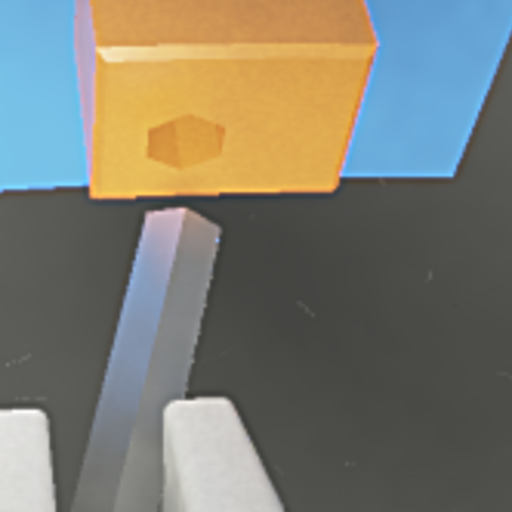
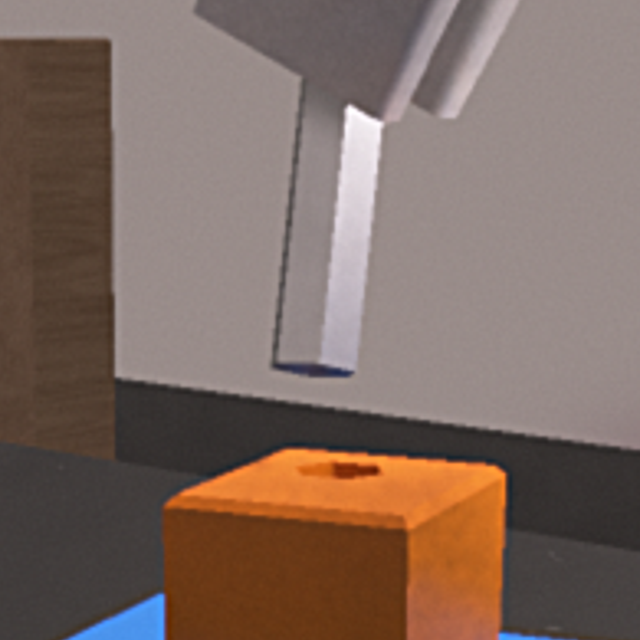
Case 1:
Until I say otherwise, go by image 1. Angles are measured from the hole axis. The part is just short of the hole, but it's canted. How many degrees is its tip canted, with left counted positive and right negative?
-18°

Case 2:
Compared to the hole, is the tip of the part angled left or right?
Right.

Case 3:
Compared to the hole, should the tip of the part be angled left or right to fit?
Left.

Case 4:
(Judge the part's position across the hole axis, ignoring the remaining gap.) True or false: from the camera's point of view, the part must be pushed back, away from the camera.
False

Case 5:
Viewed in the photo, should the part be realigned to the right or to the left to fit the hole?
Right
